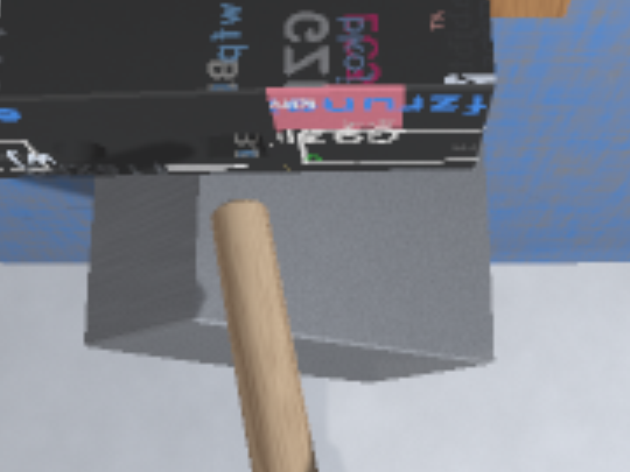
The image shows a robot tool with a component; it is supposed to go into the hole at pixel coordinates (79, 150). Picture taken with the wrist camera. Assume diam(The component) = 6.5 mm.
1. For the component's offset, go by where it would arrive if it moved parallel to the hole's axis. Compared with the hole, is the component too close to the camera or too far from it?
Too close
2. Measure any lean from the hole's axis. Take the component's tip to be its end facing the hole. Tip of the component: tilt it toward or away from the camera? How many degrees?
Toward, 15°
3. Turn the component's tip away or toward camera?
toward
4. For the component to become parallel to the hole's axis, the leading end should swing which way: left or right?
right
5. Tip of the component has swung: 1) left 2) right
1
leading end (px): [238, 211]
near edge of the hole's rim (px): [78, 140]
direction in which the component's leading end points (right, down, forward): [-0.19, -0.82, 0.54]
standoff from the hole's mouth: 10 mm
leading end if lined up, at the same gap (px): [73, 226]
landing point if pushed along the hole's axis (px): [241, 130]
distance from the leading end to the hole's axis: 22 mm
